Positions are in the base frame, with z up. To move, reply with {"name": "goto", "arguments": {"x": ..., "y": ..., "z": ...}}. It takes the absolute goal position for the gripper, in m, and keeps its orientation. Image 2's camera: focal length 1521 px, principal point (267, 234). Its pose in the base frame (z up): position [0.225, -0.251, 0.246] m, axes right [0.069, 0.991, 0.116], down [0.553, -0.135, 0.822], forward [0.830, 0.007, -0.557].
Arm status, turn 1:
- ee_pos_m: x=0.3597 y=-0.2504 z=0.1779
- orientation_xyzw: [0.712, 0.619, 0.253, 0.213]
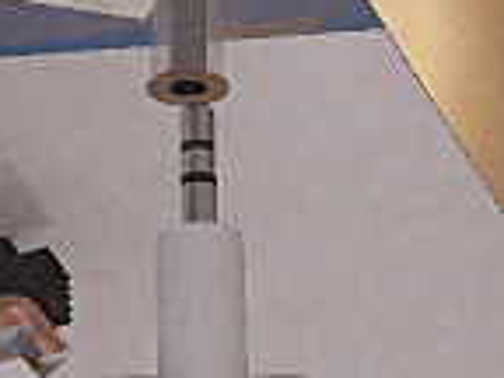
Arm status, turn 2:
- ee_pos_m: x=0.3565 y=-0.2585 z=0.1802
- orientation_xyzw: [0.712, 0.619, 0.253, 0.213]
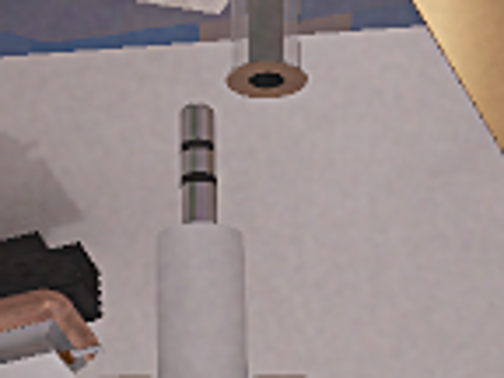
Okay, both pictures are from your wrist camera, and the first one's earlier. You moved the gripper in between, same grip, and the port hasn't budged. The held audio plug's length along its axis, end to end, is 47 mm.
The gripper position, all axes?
x=0.3565 y=-0.2585 z=0.1802
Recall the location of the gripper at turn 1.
x=0.3597 y=-0.2504 z=0.1779
